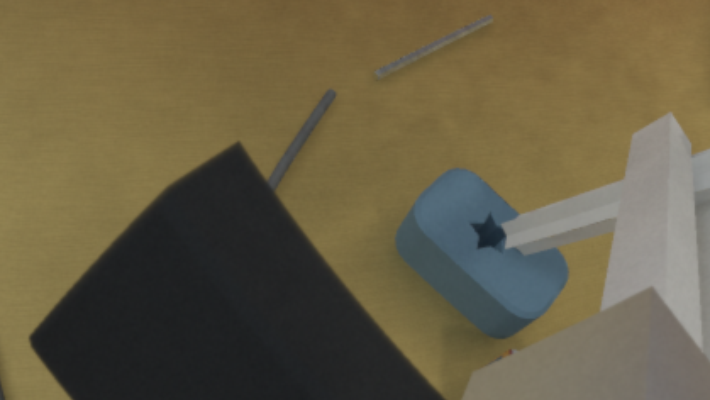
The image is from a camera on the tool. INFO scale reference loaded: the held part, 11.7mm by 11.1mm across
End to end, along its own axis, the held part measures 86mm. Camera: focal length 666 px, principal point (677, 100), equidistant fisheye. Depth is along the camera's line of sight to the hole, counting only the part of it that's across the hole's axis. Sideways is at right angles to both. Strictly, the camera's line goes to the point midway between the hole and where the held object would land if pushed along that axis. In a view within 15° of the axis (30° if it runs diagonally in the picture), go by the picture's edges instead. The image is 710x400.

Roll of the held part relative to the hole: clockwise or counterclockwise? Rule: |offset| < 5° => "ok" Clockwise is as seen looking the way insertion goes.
ok

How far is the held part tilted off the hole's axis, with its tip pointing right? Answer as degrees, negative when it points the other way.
-17

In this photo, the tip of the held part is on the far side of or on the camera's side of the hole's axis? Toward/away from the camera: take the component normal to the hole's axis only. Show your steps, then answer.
Tip at (516, 235), hole at (490, 233)
Gap along the axis ≈ 2.8 mm
Pushed straight in, it lands at (512, 239)
Its miss has a component of 10.9 px away from the camera
Scale that way ≈ 2.88 px/mm
Offset = 10.9 / 2.88 = 3.8 mm
Answer: Far side
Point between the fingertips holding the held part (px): (683, 169)
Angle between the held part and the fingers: 64°
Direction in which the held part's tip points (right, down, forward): [-0.76, 0.32, 0.56]
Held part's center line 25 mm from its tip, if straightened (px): (555, 196)
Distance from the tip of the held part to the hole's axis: 6.7 mm
